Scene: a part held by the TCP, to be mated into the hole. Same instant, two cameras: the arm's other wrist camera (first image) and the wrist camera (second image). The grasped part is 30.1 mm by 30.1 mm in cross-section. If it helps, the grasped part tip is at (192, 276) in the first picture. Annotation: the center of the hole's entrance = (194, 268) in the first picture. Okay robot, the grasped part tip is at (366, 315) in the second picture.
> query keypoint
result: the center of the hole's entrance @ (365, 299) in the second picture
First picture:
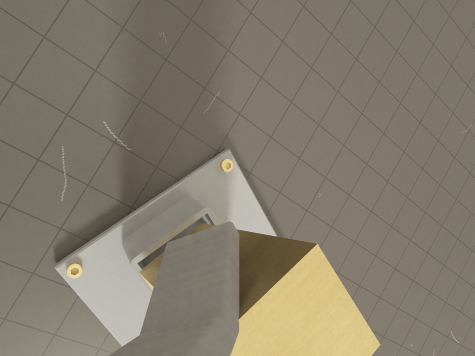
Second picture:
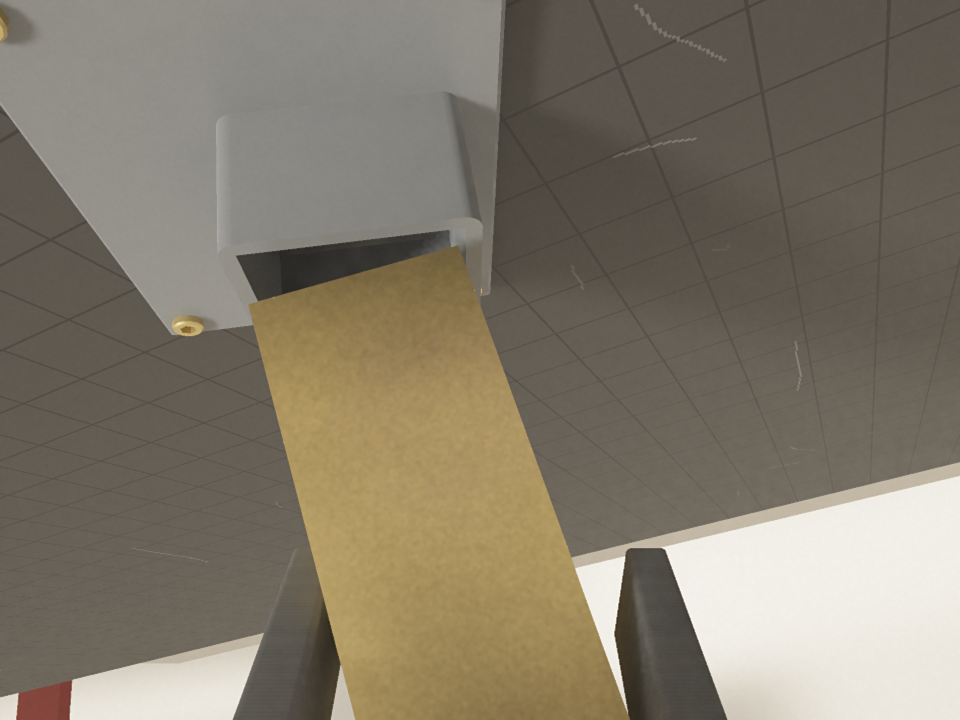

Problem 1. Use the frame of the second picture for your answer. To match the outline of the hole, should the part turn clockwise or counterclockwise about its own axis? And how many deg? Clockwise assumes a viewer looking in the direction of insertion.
0°
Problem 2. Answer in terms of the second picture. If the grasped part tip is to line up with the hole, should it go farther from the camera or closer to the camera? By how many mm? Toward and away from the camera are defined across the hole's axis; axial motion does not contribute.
farther, 3 mm
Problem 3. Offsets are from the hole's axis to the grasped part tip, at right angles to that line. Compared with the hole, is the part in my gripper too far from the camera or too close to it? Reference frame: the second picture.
It's too close to the camera.
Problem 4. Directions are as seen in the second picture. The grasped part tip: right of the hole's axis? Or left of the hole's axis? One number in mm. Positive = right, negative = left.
0
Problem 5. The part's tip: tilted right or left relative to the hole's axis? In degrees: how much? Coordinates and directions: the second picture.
left, 10°
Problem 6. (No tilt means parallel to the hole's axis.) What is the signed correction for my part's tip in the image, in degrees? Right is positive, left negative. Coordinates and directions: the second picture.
10°
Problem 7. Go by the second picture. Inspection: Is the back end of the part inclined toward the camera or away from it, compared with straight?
The back end is inclined 6° away from the camera.
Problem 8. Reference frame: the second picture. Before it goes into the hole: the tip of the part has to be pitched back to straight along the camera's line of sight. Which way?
Away from the lens
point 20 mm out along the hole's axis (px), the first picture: (211, 288)
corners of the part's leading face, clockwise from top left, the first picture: (138, 272), (200, 222), (240, 280), (183, 331)
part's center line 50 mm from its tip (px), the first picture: (248, 310)
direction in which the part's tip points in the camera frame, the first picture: [-0.42, 0.05, 0.91]
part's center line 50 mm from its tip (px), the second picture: (465, 635)
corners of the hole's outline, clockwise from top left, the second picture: (235, 255), (465, 227), (465, 333), (285, 357)
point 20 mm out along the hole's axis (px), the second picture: (377, 412)
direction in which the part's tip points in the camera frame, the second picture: [-0.32, -0.90, 0.30]
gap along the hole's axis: 4 mm
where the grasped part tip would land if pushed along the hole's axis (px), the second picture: (363, 291)
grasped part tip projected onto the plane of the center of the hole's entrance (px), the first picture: (189, 272)
